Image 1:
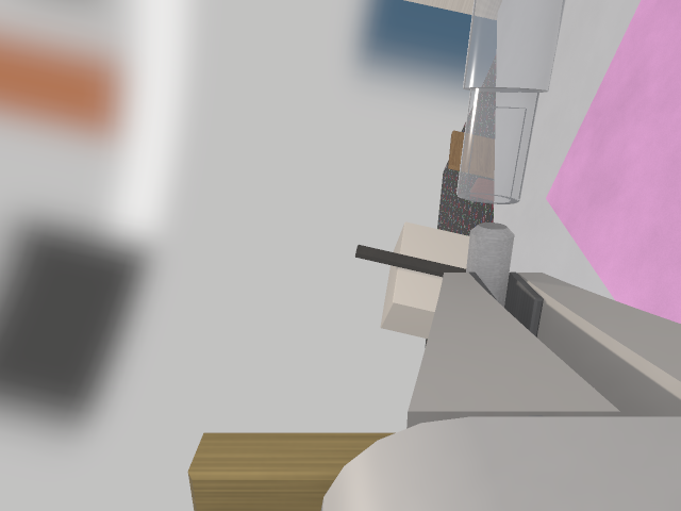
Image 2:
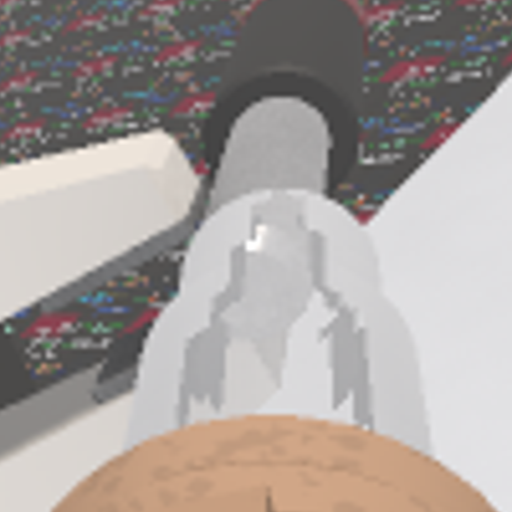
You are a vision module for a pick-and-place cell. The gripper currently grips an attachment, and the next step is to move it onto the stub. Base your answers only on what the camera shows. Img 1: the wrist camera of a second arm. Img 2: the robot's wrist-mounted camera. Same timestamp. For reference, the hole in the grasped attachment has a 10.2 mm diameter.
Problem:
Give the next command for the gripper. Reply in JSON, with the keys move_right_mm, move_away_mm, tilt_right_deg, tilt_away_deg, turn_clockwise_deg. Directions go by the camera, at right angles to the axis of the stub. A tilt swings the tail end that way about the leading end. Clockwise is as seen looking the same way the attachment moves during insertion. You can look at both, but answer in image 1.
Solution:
{"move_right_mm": 1.9, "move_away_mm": -2.9, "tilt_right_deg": -2, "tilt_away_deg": -2, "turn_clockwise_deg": 0}
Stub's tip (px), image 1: [492, 225]
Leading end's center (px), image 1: [487, 198]
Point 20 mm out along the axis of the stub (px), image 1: [504, 134]
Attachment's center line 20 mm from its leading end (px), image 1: [501, 106]
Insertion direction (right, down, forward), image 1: [0.00, 0.94, 0.33]
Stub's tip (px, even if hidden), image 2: [247, 288]
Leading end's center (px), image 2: [278, 277]
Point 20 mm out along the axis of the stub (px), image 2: [230, 363]
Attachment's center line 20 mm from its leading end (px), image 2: [276, 364]
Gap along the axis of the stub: 5.7 mm
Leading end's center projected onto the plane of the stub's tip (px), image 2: [282, 259]
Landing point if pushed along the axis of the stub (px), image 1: [484, 222]

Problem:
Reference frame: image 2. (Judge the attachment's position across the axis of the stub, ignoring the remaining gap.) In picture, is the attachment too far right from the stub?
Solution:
Yes
